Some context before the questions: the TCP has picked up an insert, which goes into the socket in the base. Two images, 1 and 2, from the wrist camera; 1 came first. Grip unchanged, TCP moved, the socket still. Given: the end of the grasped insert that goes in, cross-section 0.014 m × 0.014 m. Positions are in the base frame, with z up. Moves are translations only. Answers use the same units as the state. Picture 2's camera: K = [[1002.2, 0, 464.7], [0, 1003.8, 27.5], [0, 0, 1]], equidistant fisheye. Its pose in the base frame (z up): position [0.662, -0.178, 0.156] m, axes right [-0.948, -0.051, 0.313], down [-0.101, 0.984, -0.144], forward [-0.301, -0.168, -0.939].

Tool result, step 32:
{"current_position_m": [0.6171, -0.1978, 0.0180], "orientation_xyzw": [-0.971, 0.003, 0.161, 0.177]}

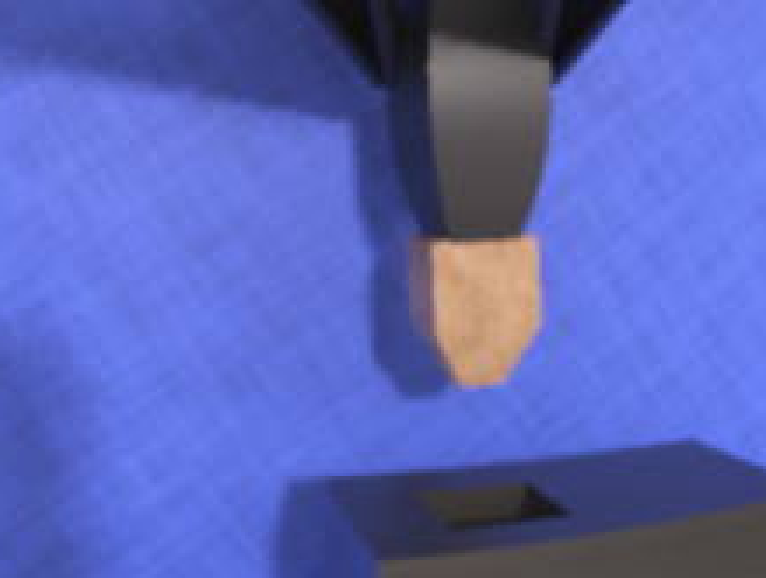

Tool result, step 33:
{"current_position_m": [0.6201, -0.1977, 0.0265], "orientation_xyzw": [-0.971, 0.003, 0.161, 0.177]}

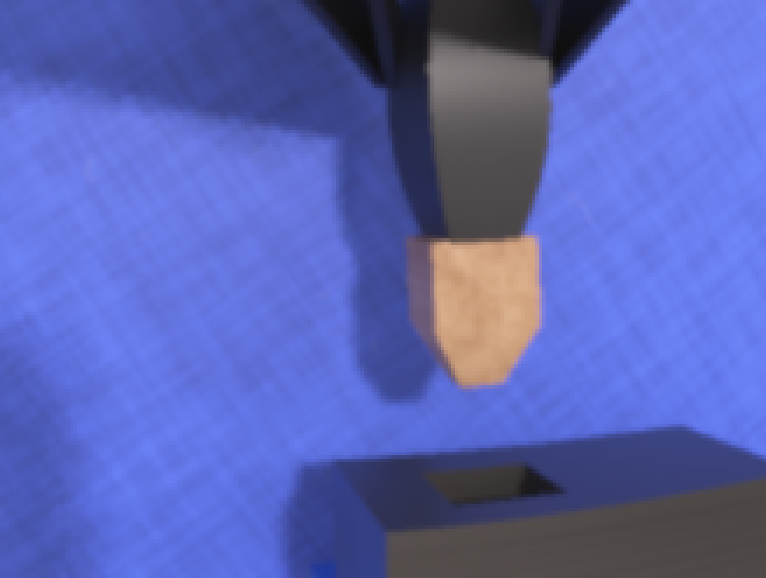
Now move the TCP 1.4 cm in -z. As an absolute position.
[0.6201, -0.1977, 0.0125]
